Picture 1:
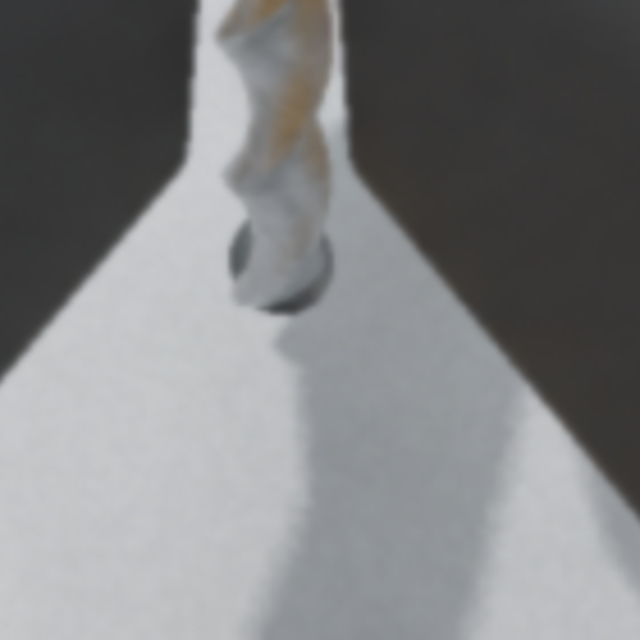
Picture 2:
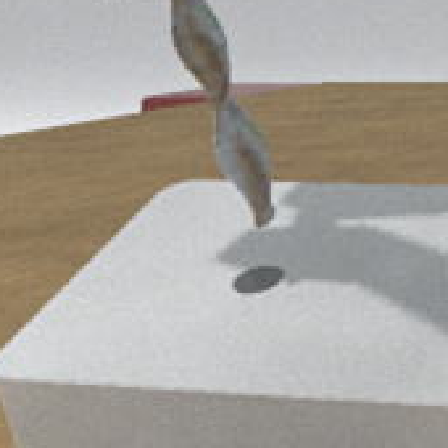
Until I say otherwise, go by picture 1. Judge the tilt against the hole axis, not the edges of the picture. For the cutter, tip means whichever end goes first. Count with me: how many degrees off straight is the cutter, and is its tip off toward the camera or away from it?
7 degrees, toward the camera.
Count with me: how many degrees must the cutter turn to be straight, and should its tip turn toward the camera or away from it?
7 degrees, away from the camera.
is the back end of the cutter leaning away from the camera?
yes
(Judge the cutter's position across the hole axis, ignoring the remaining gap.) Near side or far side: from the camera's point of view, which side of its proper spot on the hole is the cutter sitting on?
Near side
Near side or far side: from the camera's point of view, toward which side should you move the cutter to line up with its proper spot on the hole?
Far side
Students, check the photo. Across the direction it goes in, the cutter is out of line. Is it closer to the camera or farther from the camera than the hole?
Closer
